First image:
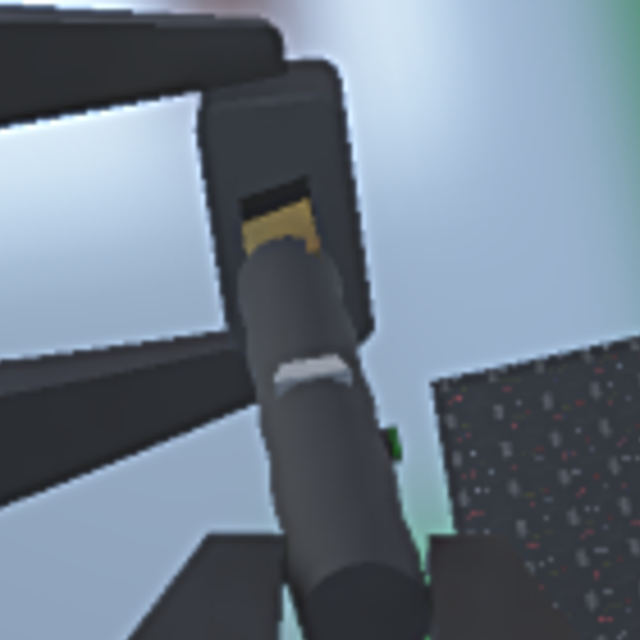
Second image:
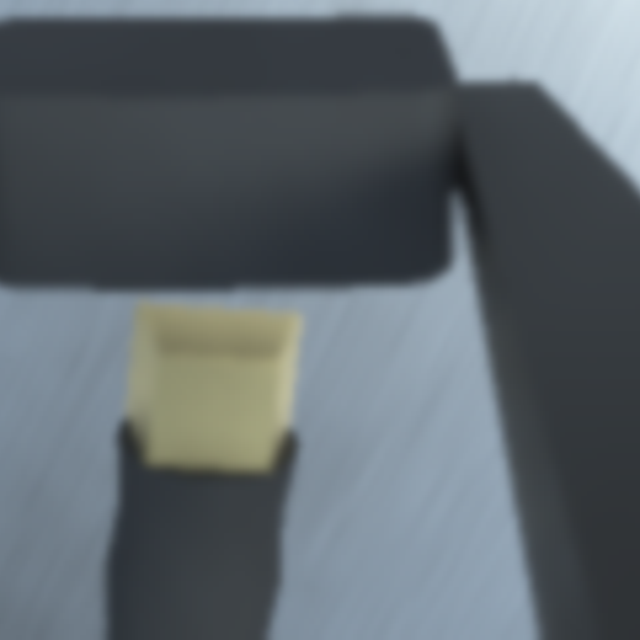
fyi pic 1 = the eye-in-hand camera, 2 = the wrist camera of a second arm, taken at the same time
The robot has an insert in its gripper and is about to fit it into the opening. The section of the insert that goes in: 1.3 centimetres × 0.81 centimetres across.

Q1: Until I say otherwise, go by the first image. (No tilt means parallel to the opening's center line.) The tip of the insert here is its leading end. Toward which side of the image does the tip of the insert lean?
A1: Left

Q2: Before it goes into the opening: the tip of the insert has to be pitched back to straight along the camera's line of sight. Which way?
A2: Away from the lens
